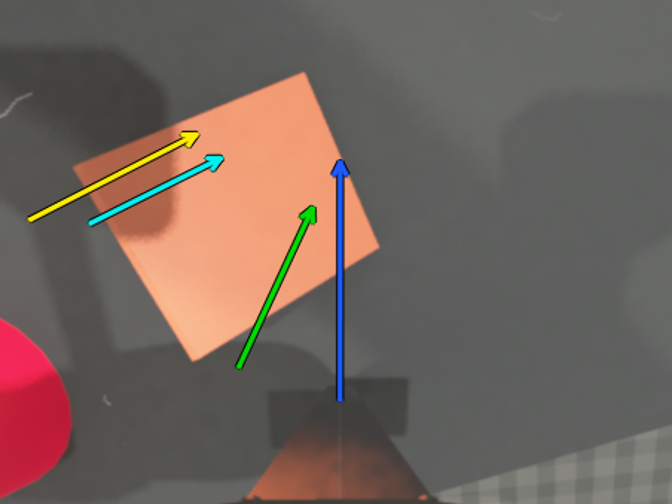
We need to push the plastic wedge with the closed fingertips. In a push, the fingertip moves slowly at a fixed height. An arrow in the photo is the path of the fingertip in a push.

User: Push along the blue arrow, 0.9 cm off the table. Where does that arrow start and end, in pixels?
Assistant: From (339, 399) to (340, 162)

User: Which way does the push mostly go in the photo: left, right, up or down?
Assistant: up

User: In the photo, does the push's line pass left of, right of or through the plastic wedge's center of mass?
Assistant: Right of it

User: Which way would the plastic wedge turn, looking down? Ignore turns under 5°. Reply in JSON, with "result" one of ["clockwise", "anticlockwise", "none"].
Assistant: {"result": "anticlockwise"}
